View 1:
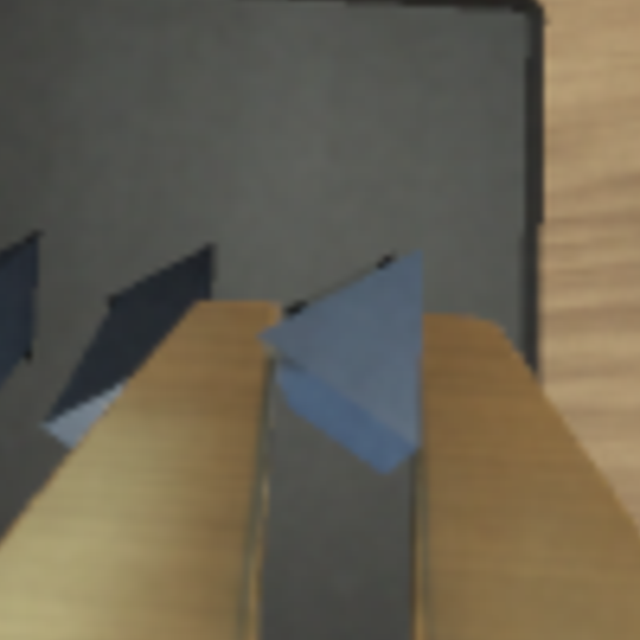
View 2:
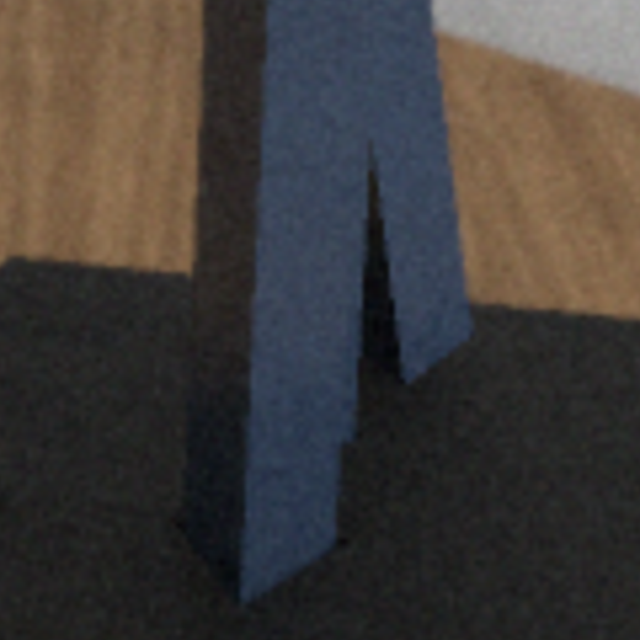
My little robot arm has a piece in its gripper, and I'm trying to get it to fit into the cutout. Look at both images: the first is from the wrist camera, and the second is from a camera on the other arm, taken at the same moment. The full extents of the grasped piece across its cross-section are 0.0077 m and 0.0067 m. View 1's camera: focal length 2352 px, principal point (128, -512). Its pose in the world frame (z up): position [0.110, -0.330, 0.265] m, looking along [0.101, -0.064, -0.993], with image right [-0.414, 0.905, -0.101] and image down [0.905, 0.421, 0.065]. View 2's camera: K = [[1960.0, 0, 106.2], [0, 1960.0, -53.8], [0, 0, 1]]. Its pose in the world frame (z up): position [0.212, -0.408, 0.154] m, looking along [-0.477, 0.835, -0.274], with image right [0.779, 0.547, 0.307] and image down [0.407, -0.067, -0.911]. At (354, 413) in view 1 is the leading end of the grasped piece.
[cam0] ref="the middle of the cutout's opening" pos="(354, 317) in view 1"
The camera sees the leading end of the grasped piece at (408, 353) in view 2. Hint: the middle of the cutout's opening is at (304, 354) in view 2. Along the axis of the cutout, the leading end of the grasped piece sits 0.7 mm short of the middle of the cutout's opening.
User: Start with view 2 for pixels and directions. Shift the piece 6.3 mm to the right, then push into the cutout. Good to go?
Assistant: Not yet. That move goes the wrong way. Tilt the piece's tail end 10° to the right, pivoting on its tip. Shift the piece 6.3 mm to the left. Then guide it straight in.
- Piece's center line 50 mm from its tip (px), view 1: (360, 375)
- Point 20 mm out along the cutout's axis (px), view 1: (365, 353)
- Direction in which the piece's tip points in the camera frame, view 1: [0.08, 0.40, 0.91]
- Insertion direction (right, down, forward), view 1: [0.06, 0.23, 0.97]
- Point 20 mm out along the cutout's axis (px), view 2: (320, 41)
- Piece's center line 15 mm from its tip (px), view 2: (378, 121)
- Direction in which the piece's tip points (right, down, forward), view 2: [0.15, 0.97, 0.20]
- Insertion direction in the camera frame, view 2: [-0.03, 0.98, 0.20]
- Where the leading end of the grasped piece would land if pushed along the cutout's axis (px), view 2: (407, 364)
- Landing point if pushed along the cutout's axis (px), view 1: (354, 411)
